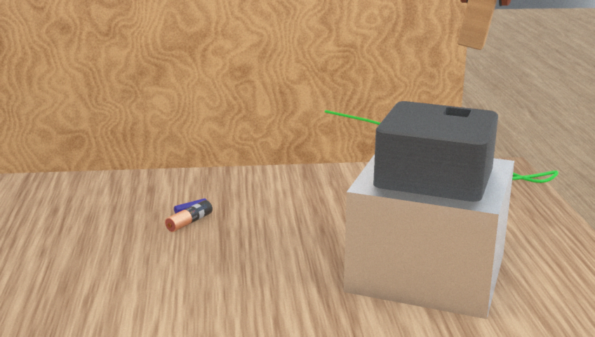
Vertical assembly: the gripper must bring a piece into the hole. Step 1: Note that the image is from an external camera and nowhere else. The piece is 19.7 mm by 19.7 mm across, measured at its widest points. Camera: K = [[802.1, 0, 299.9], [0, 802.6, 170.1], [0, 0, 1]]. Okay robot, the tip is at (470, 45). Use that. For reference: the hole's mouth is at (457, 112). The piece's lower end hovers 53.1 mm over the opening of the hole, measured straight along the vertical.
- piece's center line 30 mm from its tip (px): (480, 7)
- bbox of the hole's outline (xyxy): [442, 107, 471, 117]
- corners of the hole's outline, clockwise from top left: (446, 107), (471, 109), (467, 117), (442, 114)
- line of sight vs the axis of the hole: 72.1 degrees
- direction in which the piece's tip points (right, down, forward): [-0.17, 0.89, 0.42]
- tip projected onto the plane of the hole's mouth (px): (464, 109)
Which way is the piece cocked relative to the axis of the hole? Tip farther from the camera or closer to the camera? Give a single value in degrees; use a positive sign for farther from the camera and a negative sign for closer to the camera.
0.5
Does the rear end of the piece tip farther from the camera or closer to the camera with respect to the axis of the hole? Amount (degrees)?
closer, 0.5 degrees
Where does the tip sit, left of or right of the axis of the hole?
right
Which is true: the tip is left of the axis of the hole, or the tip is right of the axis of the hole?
right
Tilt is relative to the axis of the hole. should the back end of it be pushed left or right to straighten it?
left
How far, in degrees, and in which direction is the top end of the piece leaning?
9.4° to the right
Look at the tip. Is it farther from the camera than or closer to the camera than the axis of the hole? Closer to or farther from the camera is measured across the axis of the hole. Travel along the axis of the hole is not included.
farther
